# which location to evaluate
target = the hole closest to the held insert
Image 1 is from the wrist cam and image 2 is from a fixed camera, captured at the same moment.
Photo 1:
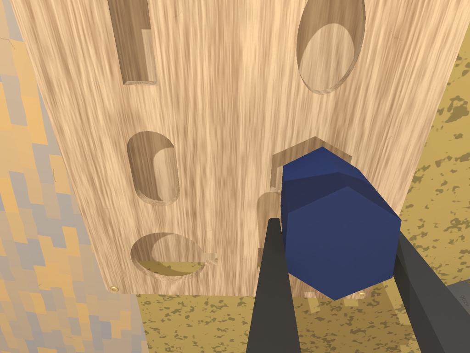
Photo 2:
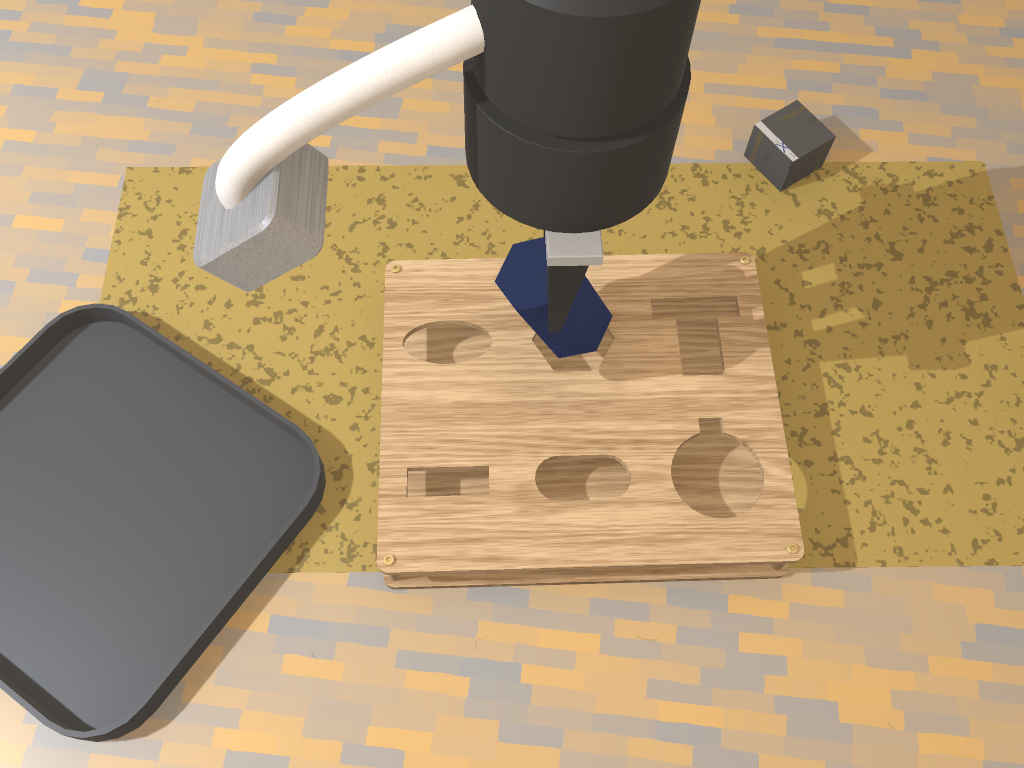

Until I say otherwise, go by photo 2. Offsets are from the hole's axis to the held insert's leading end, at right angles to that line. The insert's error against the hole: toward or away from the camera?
Away
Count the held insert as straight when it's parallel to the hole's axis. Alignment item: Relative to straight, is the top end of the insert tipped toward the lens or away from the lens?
The top end is tipped 8.5° toward the lens.
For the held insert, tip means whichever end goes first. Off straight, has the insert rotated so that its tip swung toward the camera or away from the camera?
Away from the camera
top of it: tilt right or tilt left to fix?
right
